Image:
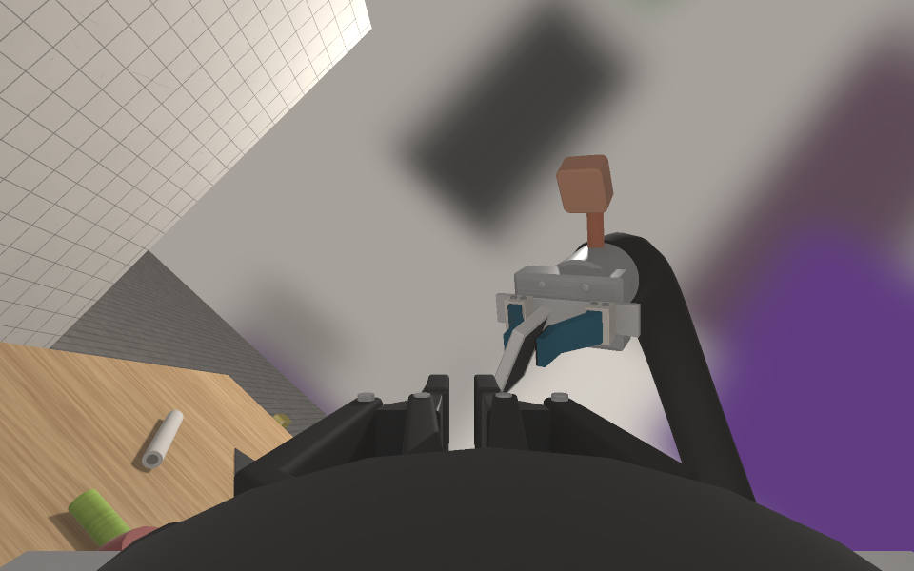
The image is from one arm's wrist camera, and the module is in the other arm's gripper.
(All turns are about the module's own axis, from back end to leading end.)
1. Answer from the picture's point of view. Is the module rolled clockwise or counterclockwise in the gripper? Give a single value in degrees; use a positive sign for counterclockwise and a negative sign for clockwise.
-25
